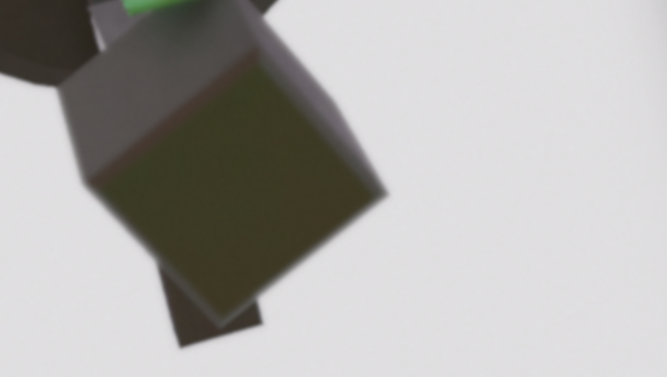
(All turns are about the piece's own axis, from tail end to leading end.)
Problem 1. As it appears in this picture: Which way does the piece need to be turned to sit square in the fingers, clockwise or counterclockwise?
clockwise

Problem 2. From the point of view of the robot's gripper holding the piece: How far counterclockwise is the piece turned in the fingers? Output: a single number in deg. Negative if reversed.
-26

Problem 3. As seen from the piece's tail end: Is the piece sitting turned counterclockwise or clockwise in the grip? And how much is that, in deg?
clockwise, 26°
